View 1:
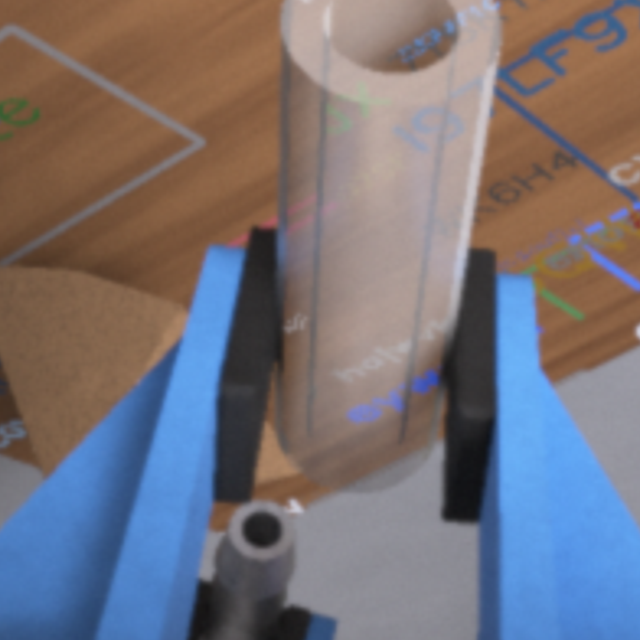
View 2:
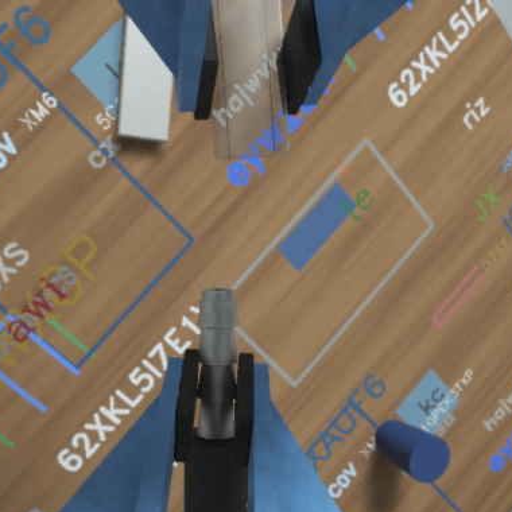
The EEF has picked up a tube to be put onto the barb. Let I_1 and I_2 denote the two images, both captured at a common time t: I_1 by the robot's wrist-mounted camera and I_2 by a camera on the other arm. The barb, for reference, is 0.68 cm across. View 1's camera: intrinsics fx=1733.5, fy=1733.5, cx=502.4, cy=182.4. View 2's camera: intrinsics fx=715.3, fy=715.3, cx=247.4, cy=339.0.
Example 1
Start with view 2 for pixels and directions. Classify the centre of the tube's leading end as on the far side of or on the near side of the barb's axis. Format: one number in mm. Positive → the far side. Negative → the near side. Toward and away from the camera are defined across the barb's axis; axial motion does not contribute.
-1
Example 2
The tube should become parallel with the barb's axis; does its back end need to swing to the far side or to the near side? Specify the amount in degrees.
1 degree to the far side
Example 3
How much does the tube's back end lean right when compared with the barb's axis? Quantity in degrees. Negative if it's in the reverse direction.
-6
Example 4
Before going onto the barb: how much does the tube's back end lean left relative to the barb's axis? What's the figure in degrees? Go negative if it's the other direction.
6
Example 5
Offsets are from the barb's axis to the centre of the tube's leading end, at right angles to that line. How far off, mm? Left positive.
-5 mm
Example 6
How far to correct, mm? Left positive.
5 mm
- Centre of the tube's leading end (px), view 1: (356, 422)
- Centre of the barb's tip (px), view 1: (262, 529)
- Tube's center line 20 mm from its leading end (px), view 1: (371, 260)
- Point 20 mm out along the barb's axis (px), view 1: (290, 403)
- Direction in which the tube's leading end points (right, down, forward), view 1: [-0.11, 0.62, 0.78]
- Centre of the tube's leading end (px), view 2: (252, 157)
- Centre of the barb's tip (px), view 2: (218, 289)
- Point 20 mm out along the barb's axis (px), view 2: (220, 163)
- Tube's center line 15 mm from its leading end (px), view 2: (244, 56)
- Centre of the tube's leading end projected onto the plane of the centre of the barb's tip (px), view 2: (249, 290)
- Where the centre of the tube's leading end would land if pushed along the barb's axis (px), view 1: (319, 553)
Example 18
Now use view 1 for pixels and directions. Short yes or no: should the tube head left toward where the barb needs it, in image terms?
Yes
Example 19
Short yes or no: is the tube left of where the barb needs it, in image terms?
No
